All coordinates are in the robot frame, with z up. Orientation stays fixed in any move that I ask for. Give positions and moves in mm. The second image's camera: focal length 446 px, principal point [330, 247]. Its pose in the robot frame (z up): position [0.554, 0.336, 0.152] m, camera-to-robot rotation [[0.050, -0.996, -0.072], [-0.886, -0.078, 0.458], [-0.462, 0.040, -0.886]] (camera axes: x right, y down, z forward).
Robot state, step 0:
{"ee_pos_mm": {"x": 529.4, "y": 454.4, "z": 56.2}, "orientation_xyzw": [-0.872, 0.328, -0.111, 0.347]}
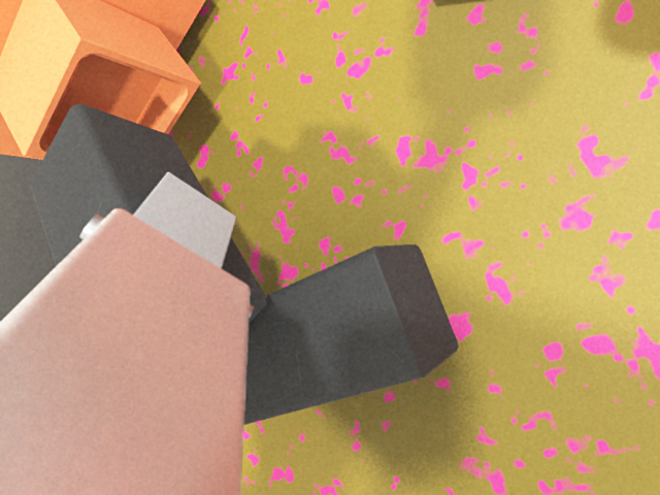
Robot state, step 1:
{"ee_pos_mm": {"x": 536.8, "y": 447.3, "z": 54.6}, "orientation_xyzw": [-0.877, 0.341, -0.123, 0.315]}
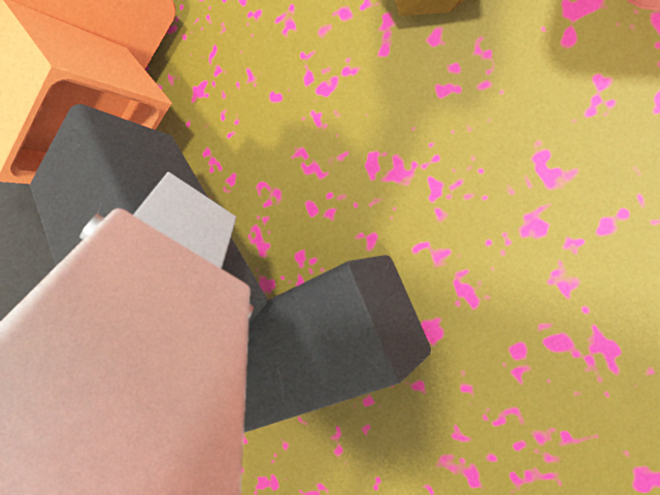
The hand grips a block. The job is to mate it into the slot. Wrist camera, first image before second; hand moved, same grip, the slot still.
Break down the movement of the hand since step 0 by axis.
{"x": 7.4, "y": -7.1, "z": -1.6}
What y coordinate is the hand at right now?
447.3 mm
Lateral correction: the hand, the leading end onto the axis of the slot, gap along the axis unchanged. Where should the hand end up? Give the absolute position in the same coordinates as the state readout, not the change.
{"x": 536.8, "y": 447.3, "z": 54.6}
